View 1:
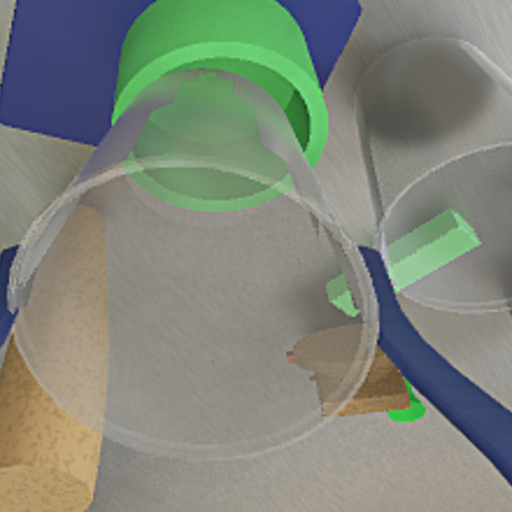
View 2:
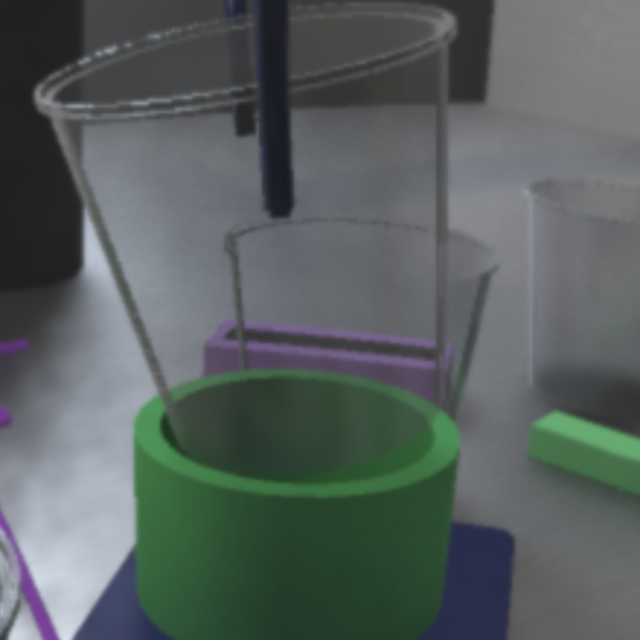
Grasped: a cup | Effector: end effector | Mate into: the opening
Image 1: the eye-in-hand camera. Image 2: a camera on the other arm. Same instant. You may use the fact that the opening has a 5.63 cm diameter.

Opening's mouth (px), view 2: [297, 424]
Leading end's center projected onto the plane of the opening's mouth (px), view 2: [307, 434]
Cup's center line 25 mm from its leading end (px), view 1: [199, 195]
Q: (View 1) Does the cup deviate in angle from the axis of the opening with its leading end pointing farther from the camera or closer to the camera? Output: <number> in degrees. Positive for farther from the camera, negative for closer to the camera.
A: 13
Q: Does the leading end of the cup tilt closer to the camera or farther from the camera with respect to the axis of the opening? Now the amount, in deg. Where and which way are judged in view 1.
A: 13° farther
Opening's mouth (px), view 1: [219, 134]
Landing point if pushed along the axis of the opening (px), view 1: [203, 138]
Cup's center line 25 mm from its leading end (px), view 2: [288, 290]
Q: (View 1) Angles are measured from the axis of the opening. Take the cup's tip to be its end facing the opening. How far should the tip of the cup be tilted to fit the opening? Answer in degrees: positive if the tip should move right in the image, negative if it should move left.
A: -4°
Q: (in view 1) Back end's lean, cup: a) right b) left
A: b
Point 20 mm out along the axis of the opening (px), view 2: [301, 332]
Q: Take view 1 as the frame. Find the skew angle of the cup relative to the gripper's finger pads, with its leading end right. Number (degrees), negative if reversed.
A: 4
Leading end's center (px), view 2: [309, 405]
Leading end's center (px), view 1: [203, 151]
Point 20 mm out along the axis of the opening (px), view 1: [222, 178]
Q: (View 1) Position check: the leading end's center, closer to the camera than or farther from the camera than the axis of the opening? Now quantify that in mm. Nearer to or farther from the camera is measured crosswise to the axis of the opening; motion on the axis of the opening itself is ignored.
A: 1.2 mm farther
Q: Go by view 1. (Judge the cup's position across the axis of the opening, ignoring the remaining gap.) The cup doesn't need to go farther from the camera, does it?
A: No, it doesn't.
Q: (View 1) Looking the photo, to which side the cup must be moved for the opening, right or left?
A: Right
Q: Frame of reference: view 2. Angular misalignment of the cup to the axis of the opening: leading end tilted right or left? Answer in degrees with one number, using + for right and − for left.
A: 12
